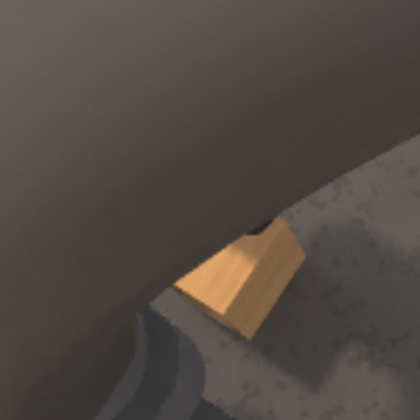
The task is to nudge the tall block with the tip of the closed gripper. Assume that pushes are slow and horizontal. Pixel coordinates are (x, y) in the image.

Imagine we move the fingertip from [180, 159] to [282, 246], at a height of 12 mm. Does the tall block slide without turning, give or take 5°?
No
